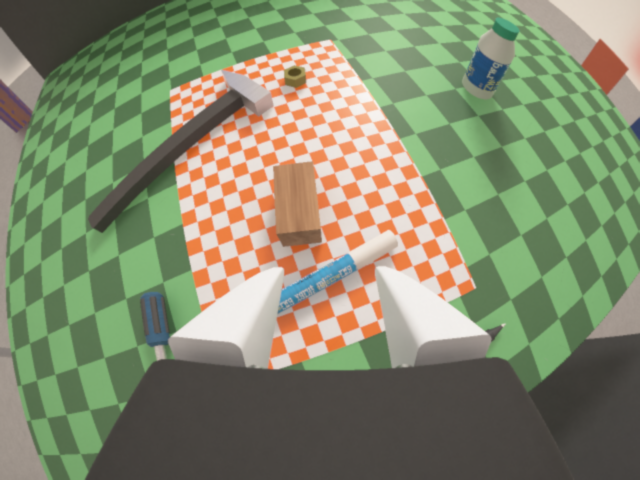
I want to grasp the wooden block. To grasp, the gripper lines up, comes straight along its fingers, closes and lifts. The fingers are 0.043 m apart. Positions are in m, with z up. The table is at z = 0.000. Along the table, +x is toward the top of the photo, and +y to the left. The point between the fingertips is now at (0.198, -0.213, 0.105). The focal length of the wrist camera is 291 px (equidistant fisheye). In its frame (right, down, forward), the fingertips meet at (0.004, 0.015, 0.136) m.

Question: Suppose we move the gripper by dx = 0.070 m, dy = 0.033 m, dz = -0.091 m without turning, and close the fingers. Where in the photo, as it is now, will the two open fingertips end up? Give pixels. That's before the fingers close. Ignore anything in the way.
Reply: (265, 213) and (315, 212)

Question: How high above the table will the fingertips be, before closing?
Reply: 0.014 m

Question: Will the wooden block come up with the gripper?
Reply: No.

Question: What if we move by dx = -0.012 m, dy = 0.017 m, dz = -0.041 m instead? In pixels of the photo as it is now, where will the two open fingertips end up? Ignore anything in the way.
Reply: (266, 305) and (337, 305)

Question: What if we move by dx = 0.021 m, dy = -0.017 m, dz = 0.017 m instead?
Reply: (319, 216) and (416, 216)
